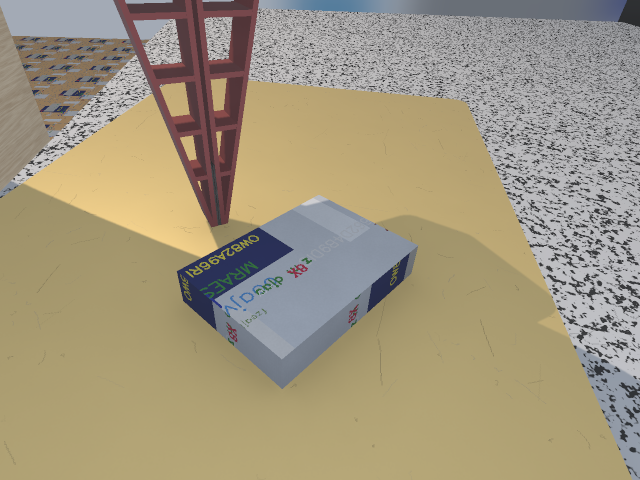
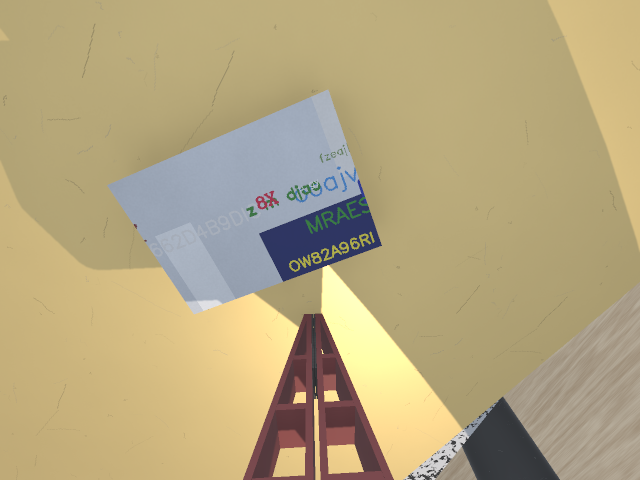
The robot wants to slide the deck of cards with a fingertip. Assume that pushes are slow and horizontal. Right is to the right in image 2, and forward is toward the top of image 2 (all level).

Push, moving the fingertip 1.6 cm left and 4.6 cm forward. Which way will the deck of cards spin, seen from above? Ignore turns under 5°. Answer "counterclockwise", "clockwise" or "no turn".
no turn

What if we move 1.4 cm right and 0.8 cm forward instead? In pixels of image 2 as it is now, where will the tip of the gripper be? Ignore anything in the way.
(341, 313)

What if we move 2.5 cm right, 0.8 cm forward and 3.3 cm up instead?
(378, 363)
